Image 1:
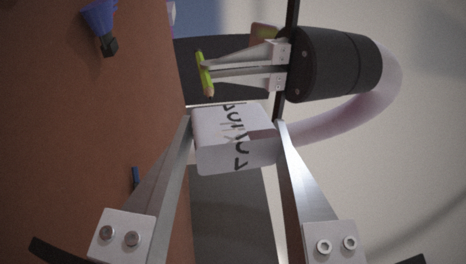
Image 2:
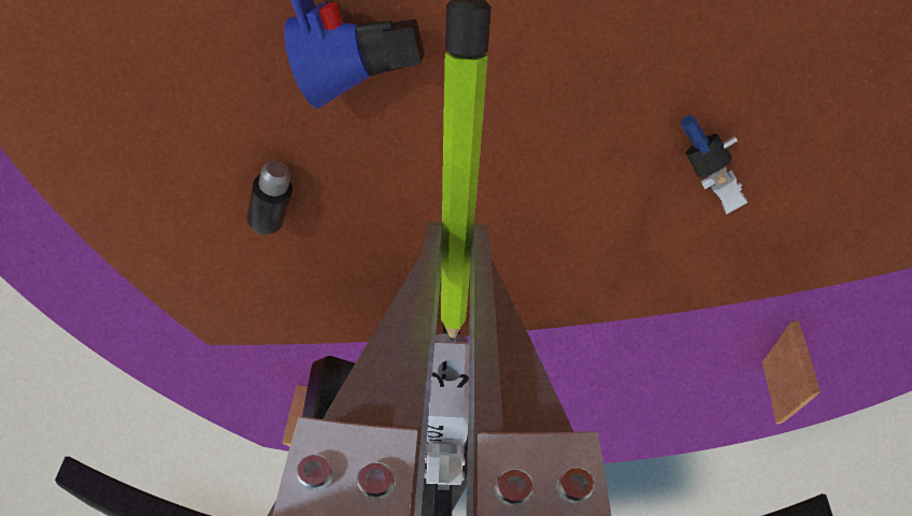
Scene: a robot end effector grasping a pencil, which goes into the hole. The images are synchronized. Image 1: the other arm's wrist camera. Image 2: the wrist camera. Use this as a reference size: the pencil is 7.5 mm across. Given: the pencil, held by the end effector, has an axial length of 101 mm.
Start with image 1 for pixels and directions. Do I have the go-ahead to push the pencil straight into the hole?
Not yet. Shift the pencil 1.3 mm right. Then slide it straight in.
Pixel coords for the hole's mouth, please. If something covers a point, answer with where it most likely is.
(219, 117)
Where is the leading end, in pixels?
(211, 100)
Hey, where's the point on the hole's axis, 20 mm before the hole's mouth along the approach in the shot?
(213, 98)
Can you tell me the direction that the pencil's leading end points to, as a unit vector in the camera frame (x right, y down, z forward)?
[0.23, 0.61, -0.76]
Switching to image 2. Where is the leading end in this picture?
(452, 339)
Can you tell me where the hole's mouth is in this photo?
(449, 370)
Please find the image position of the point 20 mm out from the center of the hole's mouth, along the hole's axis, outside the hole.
(450, 341)
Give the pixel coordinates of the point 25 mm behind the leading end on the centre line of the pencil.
(454, 292)
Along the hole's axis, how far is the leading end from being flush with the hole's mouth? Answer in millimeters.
19.4 mm
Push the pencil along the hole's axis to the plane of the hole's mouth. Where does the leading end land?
(450, 367)
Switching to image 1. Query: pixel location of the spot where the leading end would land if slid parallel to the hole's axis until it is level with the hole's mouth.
(216, 118)
